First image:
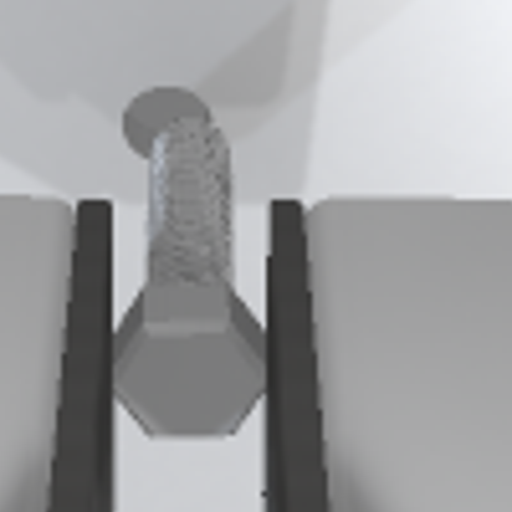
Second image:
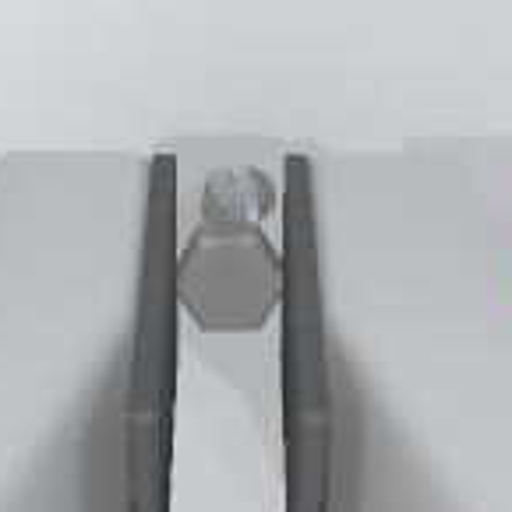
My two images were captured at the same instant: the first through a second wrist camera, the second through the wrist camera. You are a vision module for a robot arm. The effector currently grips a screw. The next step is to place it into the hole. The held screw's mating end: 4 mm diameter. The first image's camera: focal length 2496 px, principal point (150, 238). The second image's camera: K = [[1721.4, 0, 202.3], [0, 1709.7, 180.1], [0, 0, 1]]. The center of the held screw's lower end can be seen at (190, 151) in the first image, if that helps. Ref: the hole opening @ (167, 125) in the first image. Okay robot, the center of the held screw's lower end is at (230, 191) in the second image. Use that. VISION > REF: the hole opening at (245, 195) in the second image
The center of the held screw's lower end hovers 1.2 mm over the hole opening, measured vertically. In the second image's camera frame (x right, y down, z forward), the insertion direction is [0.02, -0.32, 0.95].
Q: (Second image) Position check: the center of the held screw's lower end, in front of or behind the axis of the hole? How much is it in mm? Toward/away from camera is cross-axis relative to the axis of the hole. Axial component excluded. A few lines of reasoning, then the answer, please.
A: The second image: leading end at (230, 191), hole at (245, 195)
The first image: leading end at (190, 151), hole at (167, 125)
Let g be the gap along the axis, d the offset away from the second image's camera, and s the offset to the right in the second image
s ≈ -1.1 mm
In the second image it looks -0.3 mm out along the axis: 0.33 g + 0.95 d + 0.01 s = -0.3
In the first image it looks 1.2 mm out along the axis: 0.53 g - 0.85 d + 0.03 s = 1.2
Solving: g = 1.2 mm, d = -0.7 mm
So: in front, 0.7 mm
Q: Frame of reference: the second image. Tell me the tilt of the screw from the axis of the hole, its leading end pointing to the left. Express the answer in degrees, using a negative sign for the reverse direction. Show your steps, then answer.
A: Leading end at (230, 191)
10 mm back along its center line: (230, 240)
If it were straight, that would be at (230, 240)
The difference has a component of 0.0 px to the right
At about 15.26 px/mm, that's 0.0 / 15.26 = 0.0 mm
Its rear end leans asin(0.0 / 10) = 0° that way
So: 0
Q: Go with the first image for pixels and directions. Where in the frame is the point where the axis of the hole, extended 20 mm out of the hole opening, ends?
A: (162, 381)
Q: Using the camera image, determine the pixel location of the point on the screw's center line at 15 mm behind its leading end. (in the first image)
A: (189, 340)
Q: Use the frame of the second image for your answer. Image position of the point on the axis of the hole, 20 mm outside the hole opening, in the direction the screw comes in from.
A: (247, 301)
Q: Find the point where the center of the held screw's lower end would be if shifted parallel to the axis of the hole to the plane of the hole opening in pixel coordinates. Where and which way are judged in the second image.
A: (230, 186)
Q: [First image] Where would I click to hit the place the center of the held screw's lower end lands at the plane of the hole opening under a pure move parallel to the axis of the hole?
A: (190, 137)
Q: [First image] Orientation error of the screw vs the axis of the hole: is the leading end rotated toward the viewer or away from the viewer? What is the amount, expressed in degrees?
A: 0°
